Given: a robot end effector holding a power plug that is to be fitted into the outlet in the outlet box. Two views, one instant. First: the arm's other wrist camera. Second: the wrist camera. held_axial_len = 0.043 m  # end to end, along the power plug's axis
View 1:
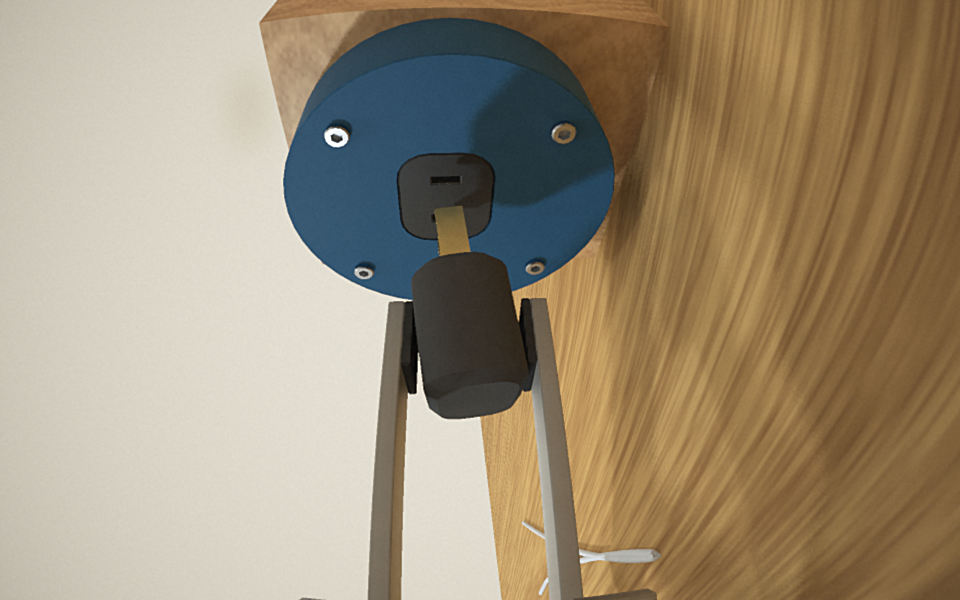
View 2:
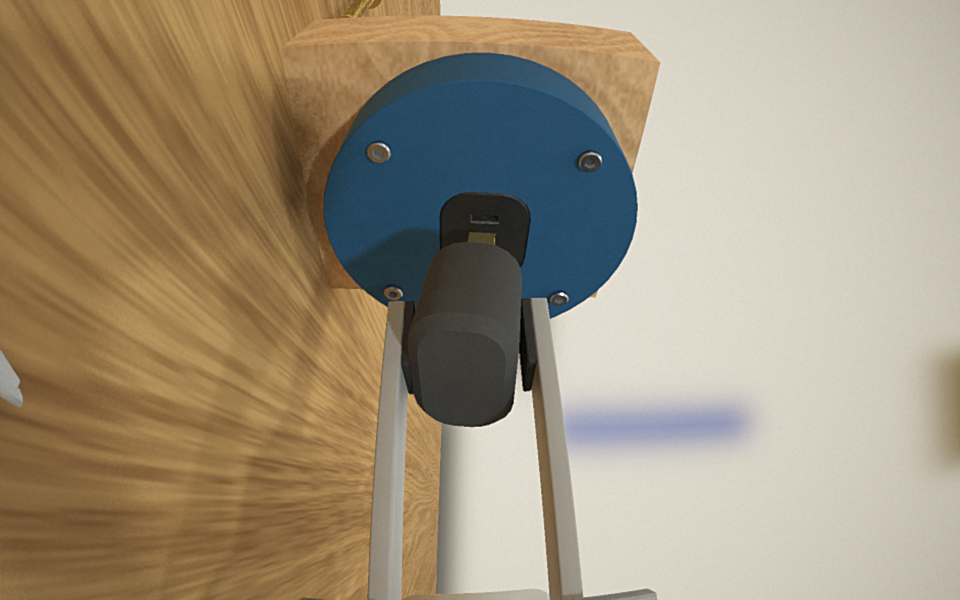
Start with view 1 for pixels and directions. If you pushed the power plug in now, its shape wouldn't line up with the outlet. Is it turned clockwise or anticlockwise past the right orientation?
It's turned anticlockwise past it.
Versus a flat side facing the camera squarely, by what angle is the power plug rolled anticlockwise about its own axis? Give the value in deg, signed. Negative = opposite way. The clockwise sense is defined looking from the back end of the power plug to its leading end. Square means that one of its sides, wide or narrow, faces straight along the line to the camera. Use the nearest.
-4
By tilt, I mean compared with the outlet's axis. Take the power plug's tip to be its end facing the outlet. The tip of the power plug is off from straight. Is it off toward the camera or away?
toward
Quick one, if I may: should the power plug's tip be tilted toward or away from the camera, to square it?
Away
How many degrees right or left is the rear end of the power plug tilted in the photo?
5° right.
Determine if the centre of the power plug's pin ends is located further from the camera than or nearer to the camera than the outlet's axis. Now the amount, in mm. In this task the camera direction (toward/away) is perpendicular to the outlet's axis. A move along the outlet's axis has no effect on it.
1 mm further
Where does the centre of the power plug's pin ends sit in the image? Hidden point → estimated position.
(449, 224)
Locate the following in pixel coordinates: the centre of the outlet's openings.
(446, 200)
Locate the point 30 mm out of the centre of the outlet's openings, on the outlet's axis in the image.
(450, 298)
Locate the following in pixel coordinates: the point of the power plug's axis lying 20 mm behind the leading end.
(460, 298)
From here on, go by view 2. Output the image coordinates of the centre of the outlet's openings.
(483, 238)
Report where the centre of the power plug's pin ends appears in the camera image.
(482, 256)
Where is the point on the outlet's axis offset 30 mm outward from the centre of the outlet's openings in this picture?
(484, 324)
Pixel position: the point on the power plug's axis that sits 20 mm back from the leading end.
(474, 305)
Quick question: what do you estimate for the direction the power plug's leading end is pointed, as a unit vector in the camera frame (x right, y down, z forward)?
[0.10, -0.62, 0.78]
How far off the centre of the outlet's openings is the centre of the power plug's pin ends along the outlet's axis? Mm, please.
8 mm
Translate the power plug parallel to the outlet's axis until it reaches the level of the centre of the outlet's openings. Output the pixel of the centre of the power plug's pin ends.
(482, 236)
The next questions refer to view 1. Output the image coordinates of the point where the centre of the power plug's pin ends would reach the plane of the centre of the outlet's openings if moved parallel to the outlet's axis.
(448, 201)
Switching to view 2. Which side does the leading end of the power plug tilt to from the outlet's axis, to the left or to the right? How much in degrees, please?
5° right
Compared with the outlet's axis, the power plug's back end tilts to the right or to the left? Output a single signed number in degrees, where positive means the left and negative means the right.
+5
